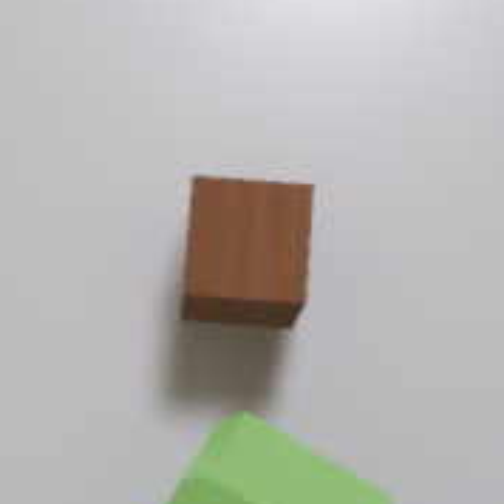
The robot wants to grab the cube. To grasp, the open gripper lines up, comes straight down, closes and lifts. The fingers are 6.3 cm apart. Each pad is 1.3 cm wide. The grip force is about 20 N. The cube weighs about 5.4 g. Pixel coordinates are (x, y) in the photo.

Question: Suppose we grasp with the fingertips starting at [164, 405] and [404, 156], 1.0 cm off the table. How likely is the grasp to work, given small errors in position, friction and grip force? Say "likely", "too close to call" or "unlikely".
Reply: too close to call
